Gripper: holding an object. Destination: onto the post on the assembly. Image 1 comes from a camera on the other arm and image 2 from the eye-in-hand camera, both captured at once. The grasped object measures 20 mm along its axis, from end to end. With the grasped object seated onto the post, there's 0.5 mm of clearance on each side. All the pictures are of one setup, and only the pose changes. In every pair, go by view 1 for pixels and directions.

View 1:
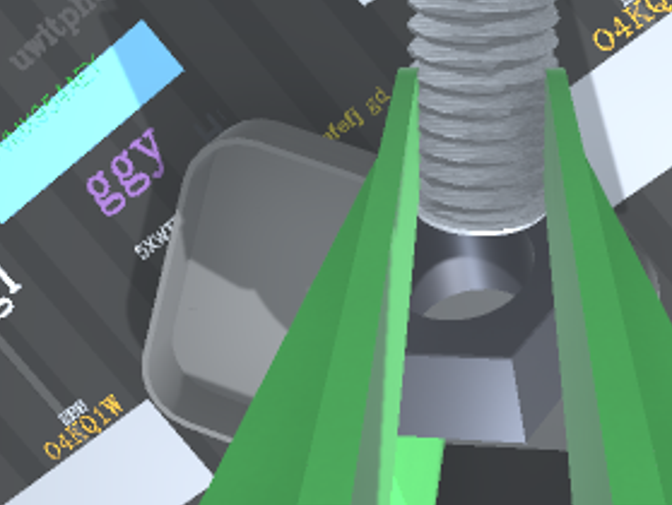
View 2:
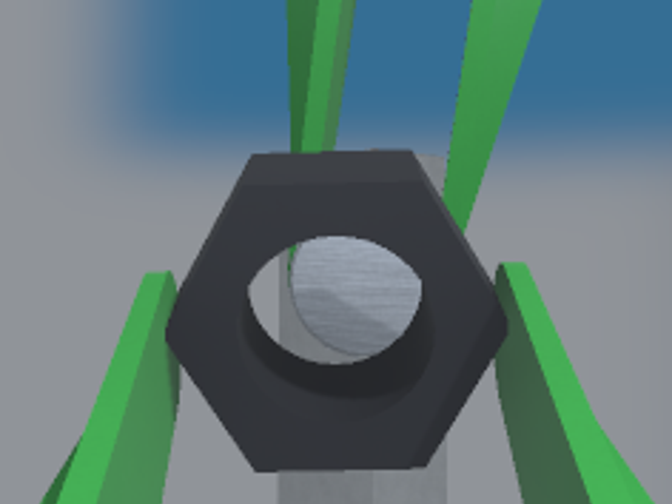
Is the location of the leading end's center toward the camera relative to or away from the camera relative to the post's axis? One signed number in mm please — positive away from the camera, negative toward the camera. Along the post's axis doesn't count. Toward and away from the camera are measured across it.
0.5

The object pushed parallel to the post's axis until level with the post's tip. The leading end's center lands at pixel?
(460, 201)

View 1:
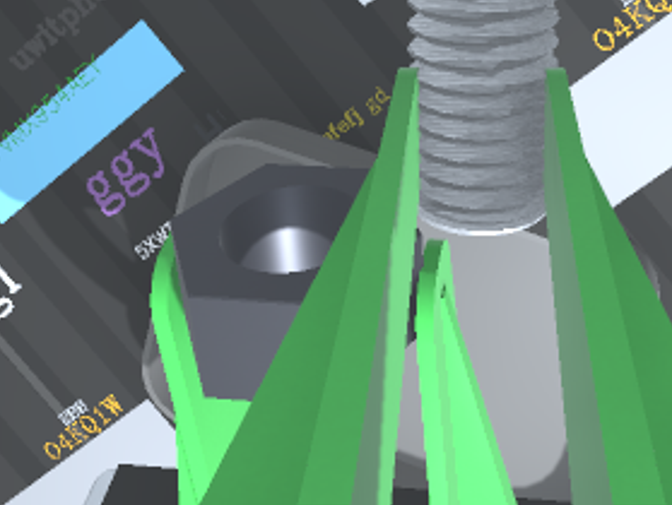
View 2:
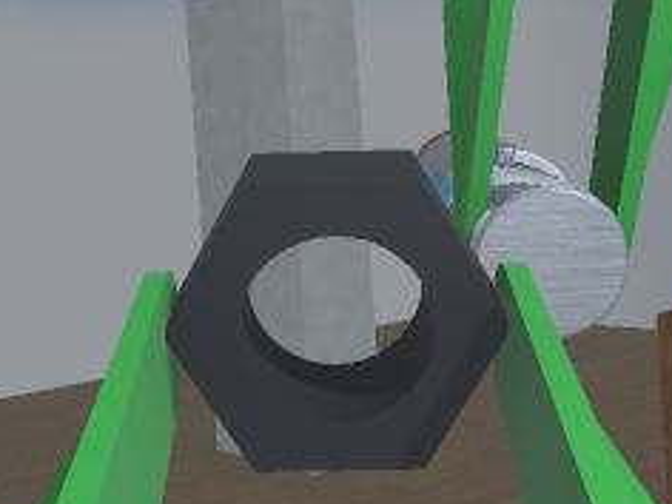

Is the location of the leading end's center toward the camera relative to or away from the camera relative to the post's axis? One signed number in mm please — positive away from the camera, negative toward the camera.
7.5

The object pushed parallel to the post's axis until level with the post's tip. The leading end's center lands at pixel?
(292, 188)

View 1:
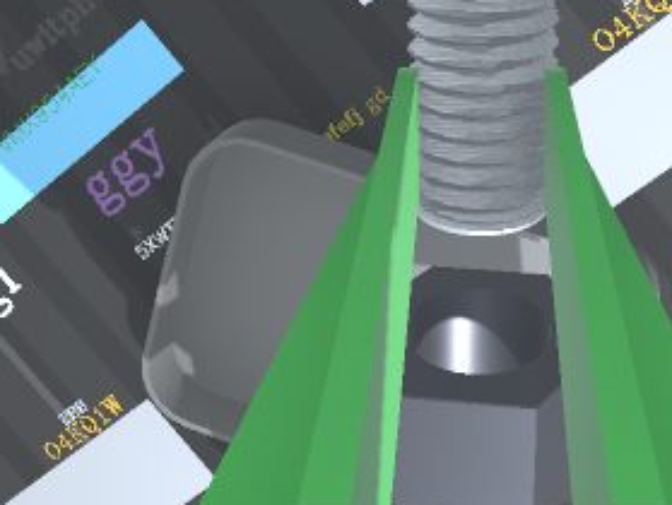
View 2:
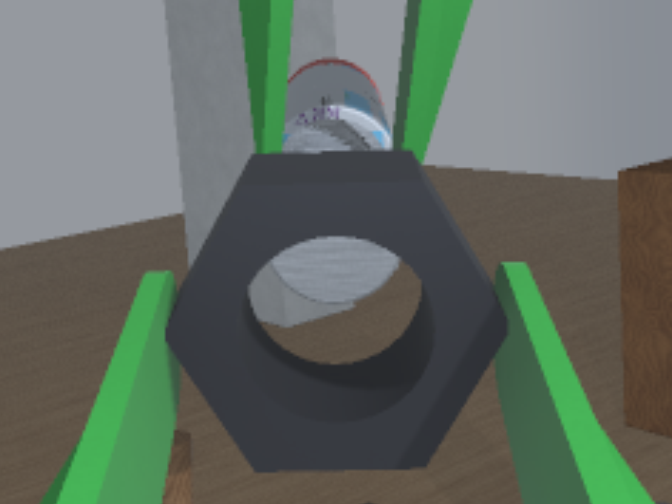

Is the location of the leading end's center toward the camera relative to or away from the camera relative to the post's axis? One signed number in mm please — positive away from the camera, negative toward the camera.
0.0

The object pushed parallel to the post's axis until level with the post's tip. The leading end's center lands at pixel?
(480, 203)

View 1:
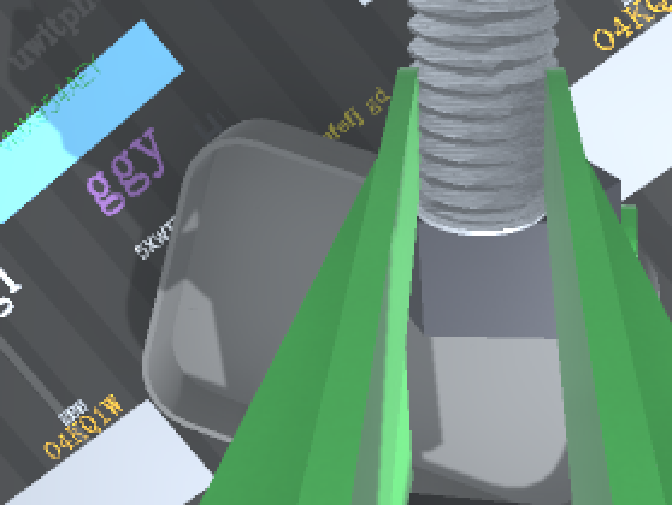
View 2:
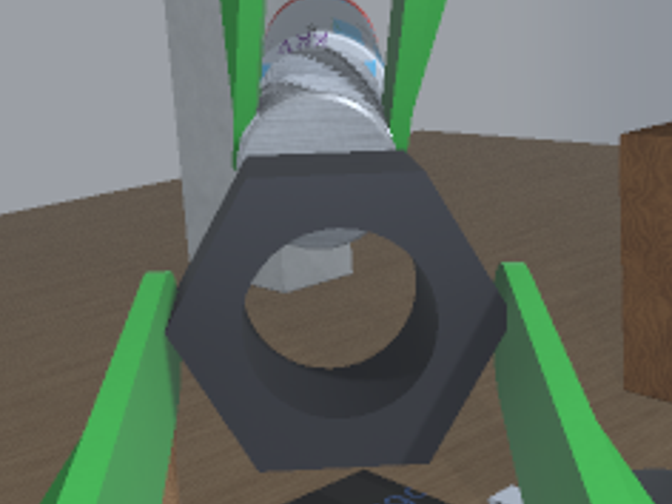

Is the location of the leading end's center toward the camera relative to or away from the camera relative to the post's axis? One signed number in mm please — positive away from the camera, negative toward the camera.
15.5

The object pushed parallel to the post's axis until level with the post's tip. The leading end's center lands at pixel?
(497, 163)
